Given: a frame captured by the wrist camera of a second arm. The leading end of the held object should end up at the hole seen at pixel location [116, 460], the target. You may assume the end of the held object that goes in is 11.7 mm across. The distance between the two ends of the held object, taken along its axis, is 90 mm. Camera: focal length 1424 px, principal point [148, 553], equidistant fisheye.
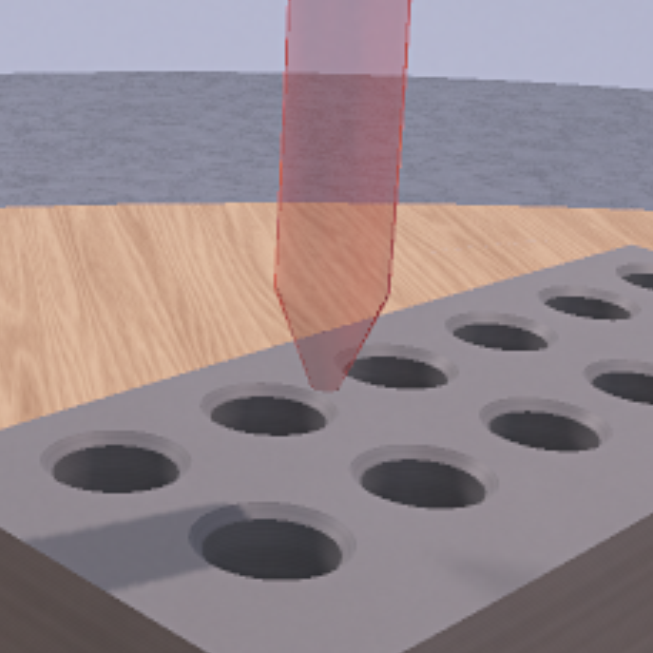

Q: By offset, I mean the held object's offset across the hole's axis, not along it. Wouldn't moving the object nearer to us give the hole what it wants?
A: No
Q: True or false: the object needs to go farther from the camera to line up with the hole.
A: True
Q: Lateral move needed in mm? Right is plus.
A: -22.2 mm
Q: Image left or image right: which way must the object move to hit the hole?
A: Image left
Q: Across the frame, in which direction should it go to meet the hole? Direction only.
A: left
